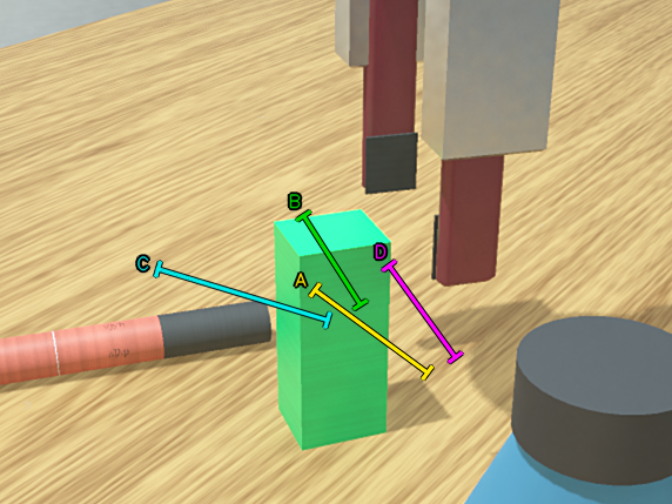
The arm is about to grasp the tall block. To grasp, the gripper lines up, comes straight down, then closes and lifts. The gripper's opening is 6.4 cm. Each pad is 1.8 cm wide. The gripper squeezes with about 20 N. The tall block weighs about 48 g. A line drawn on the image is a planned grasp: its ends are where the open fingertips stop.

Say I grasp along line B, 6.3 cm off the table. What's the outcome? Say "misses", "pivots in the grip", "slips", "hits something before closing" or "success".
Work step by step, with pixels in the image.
Open fingertips: (303, 215) and (360, 304)
Way in: clear.
The fingers overlap it by 0.7 cm from their tips.
Width at the pads: 2.6 cm
Once gripped, the pads press on it head-on.
Weight: about 48 g
Center of mass: (331, 330), 0.1 cm horizontally from the middle of where it's gripped
The pads can hold that.
Answer: success
